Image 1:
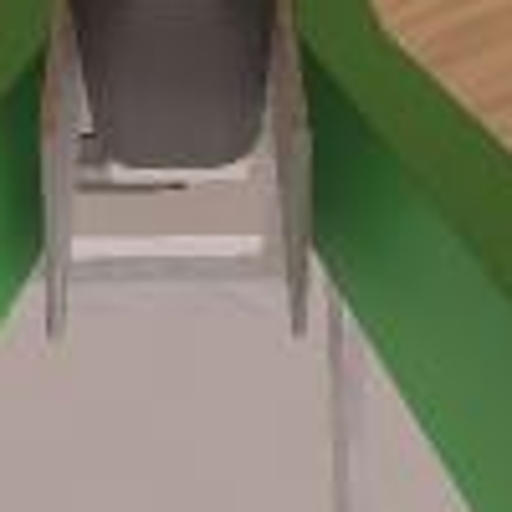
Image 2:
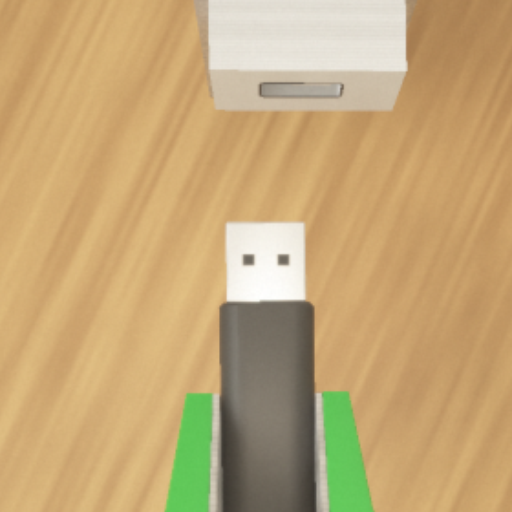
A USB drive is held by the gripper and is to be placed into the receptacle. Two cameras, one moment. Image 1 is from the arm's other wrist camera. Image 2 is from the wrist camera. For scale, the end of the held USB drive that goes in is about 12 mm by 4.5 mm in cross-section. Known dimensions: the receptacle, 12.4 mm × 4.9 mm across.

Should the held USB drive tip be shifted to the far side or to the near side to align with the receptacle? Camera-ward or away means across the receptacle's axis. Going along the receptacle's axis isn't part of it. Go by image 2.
far side
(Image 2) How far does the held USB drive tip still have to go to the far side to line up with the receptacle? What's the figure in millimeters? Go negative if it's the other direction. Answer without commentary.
3.9
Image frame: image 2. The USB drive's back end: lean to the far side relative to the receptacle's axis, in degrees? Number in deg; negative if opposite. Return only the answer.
4
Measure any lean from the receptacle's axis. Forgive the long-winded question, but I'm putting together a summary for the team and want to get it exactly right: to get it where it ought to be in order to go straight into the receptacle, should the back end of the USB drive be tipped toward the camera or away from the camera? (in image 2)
Toward
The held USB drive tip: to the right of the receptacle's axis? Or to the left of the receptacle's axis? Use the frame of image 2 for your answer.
left
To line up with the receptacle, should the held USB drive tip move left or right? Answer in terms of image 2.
right
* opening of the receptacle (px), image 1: (120, 162)
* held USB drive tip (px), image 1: (178, 157)
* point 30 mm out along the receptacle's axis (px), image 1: (109, 99)
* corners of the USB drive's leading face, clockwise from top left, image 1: (111, 133), (245, 131), (246, 180), (111, 182)
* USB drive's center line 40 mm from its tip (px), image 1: (173, 13)
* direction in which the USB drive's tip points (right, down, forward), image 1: [0.02, 0.35, 0.94]
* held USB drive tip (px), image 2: (265, 224)
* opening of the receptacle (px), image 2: (301, 90)
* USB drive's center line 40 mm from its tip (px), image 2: (269, 484)
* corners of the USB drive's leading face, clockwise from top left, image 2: (225, 221), (305, 221), (304, 226), (226, 226)
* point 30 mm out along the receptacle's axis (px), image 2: (303, 278)
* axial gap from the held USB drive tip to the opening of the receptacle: 22.3 mm
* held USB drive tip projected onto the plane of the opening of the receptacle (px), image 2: (263, 80)
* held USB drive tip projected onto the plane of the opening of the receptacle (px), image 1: (179, 198)
